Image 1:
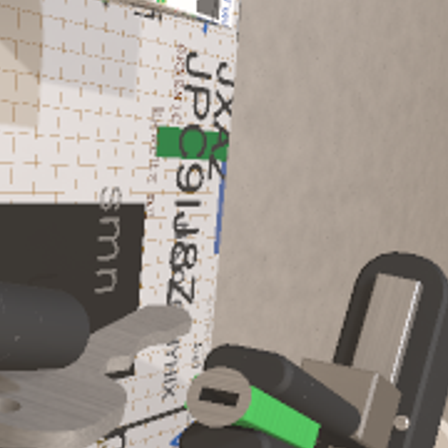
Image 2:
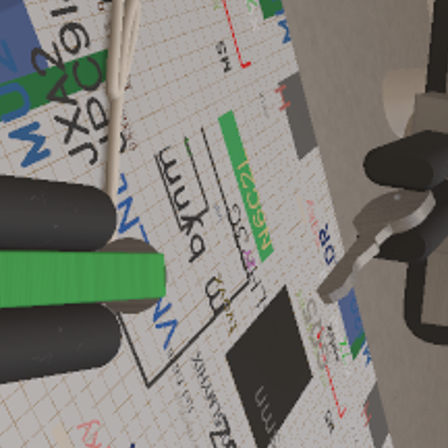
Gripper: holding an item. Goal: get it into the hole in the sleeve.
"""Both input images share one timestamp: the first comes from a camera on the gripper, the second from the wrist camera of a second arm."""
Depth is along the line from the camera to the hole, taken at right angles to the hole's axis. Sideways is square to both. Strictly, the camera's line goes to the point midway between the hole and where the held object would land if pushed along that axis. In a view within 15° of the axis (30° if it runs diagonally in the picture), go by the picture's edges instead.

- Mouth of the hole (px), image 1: (219, 396)
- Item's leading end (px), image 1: (178, 314)
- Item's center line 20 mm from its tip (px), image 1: (116, 350)
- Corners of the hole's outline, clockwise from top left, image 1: (202, 386), (239, 393), (235, 407), (198, 400)
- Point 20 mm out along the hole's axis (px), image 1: (177, 375)
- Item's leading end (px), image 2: (326, 299)
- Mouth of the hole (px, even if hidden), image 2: (129, 275)
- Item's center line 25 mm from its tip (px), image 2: (370, 243)
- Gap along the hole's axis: 48.3 mm
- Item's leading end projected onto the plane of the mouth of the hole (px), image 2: (192, 312)
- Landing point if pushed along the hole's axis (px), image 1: (278, 378)
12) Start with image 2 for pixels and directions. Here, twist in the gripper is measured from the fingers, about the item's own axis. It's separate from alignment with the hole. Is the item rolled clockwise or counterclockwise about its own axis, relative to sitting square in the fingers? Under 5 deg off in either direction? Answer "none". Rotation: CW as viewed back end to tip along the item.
Clockwise
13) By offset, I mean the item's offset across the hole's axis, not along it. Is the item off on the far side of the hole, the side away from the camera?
No
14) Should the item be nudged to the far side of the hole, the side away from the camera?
Yes
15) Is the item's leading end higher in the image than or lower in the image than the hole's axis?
Lower
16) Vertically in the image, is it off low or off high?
Low
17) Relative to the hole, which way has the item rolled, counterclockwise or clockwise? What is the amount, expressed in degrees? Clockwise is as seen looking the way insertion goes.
10 deg clockwise
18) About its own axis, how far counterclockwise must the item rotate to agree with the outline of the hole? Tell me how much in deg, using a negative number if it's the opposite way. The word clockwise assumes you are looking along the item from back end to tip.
10
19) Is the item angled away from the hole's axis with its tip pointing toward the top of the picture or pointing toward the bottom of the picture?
Down
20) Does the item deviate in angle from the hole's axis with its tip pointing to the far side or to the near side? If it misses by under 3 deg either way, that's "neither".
Far side
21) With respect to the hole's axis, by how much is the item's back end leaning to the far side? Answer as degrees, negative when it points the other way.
-6
